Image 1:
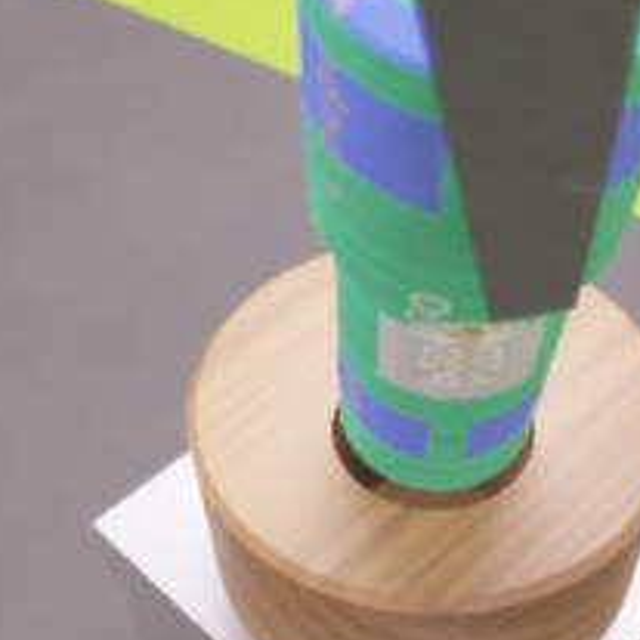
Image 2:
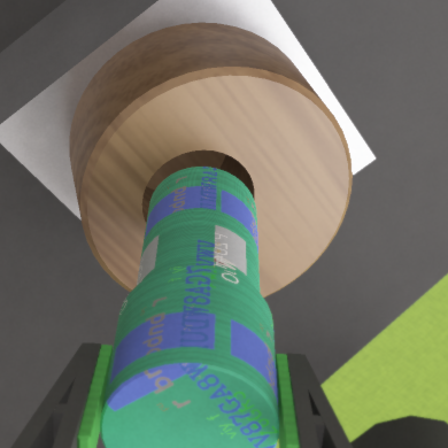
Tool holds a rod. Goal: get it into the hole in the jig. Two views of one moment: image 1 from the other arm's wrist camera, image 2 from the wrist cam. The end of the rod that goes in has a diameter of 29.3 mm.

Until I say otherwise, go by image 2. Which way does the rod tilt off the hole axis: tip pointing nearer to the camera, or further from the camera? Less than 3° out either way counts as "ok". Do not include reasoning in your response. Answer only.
Further
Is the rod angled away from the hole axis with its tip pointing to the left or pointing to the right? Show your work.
Tip at (203, 211)
50 mm back along its center line: (196, 322)
If it were straight, that would be at (248, 321)
The difference has a component of 48.3 px to the left
At about 4.41 px/mm, that's 48.3 / 4.41 = 11.0 mm
Its back end leans asin(11.0 / 50) = 13° that way, so its tip points to the right
So: Right
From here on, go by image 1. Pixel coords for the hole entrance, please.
(433, 427)
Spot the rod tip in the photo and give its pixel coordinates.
(435, 406)
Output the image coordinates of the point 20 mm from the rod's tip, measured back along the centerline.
(445, 338)
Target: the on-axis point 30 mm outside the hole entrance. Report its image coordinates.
(440, 283)
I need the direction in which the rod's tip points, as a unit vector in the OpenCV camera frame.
[-0.02, 0.39, 0.92]
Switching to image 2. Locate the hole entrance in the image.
(199, 201)
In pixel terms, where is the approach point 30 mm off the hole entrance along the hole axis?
(223, 261)
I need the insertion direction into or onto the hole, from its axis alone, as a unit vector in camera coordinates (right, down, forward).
[-0.27, -0.57, 0.77]
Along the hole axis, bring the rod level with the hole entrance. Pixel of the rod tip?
(199, 202)
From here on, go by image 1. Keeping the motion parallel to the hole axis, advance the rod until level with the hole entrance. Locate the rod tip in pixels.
(433, 426)
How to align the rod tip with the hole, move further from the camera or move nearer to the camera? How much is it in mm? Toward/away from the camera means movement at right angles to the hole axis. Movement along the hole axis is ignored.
0.1 mm nearer
